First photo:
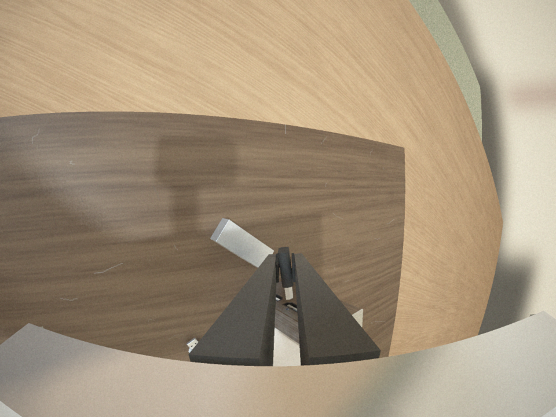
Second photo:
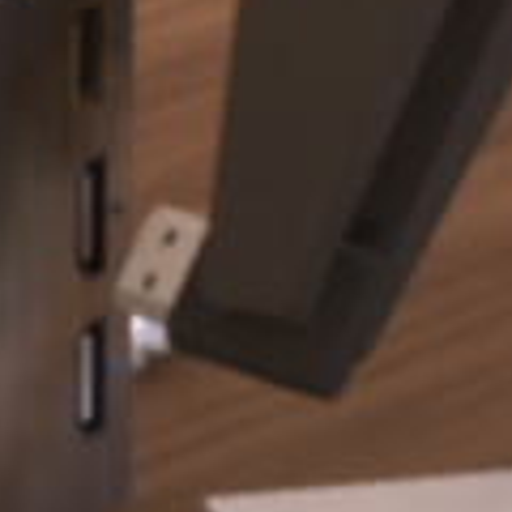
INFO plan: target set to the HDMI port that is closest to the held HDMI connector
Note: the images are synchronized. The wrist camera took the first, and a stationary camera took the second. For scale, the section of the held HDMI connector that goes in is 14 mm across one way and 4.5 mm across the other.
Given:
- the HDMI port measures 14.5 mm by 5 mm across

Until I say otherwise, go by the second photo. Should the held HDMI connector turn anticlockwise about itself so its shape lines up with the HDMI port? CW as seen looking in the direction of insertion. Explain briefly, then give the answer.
Across its tip, its midline runs from (115, 306) to (161, 205)
Matched to the HDMI port, that would run from (133, 307) to (143, 204)
So it's rolled about 37° clockwise
Answer: Yes
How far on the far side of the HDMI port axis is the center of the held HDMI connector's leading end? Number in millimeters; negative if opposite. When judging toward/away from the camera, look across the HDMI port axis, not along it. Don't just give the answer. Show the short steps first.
The second photo: tip at (138, 256), HDMI port at (91, 219)
The first photo: tip at (289, 295), HDMI port at (293, 306)
Let g be the gap along the axis, d the offset away from the second photo's camera, and s the offset downward in the second photo
s ≈ 3.3 mm
In the second photo it looks 6.7 mm out along the axis: 0.85 g + 0.53 d = 6.7
In the first photo it looks -2.1 mm across the axis (right is positive): -0.97 d - 0.25 s = -2.1
Solving: g = 7.1 mm, d = 1.3 mm
Answer: 1.3
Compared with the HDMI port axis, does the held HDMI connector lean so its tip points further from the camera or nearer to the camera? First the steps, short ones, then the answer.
If it were straight, the held HDMI connector would be seen about 58° from end-on
It's seen about 61° from end-on
Its tail end leans 61 - 58 = 3° further from the camera, so its tip points nearer to the camera
Answer: Nearer
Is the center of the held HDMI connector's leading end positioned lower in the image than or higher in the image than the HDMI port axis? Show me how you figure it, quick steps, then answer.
Tip at (138, 256), HDMI port at (91, 219)
Gap along the axis ≈ 7.1 mm
Pushed straight in, it lands at (90, 245)
Its miss has a component of 25.9 px toward the bottom of the picture
Scale that way ≈ 7.93 px/mm
Offset = 25.9 / 7.93 = 3.3 mm
Answer: Lower
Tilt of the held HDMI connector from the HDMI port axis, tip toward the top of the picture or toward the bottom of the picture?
Up
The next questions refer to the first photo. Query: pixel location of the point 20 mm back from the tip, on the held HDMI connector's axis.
(285, 267)
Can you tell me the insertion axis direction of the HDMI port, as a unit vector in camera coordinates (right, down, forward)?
[0.07, 0.99, 0.13]
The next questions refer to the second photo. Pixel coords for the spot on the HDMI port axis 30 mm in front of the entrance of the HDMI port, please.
(297, 263)
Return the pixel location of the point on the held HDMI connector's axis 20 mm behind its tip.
(274, 302)
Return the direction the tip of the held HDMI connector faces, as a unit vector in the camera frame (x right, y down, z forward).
[-0.74, -0.30, 0.60]
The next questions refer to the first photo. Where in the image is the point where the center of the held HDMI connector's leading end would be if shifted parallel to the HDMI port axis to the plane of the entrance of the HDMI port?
(290, 304)
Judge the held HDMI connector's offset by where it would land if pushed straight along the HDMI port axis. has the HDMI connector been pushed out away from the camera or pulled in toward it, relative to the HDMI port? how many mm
pushed out away from the camera, 2.9 mm
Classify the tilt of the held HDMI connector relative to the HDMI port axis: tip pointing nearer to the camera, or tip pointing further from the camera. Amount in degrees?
5 deg nearer
